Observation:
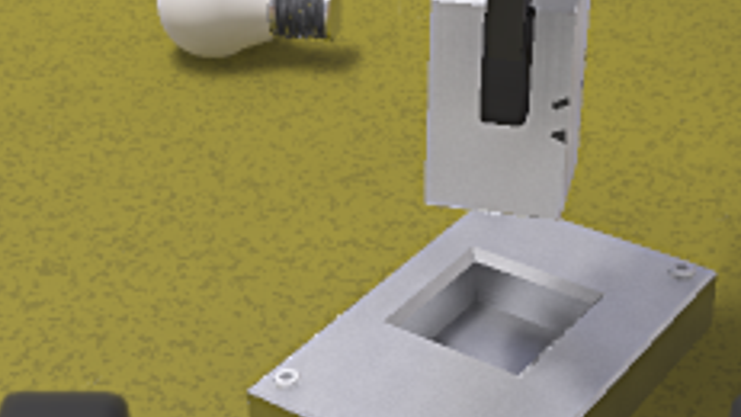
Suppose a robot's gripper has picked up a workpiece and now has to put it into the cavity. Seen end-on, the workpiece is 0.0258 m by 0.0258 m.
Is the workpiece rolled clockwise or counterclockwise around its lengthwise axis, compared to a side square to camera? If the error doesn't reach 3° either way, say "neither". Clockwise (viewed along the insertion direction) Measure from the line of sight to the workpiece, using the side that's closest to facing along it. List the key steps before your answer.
Across its tip, its midline runs from [440, 177] to [565, 192]
Square to the camera, that would run from [439, 180] to [566, 188]
So it's rolled about 8° clockwise
=> Clockwise
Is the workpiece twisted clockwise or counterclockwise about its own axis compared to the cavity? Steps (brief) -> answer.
Across its tip, its midline runs from [440, 177] to [565, 192]
Matched to the cavity, that would run from [450, 167] to [557, 202]
So it's rolled about 23° counterclockwise
=> Counterclockwise
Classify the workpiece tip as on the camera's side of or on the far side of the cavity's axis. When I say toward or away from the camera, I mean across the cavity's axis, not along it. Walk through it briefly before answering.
Tip at [502, 184], cavity at [495, 307]
Gap along the axis ≈ 27.5 mm
Pushed straight in, it lands at [502, 299]
Its miss has a component of 8.1 px away from the camera
Scale that way ≈ 2.86 px/mm
Offset = 8.1 / 2.86 = 2.8 mm
=> Far side
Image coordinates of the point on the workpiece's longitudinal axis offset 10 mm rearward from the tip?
[505, 137]
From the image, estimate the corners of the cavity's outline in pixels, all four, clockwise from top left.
[396, 319], [475, 253], [592, 295], [518, 368]
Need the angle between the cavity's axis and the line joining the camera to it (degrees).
54
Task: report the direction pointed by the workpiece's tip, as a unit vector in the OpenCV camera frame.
[-0.03, 0.89, 0.46]
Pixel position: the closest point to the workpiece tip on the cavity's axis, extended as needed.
[495, 192]
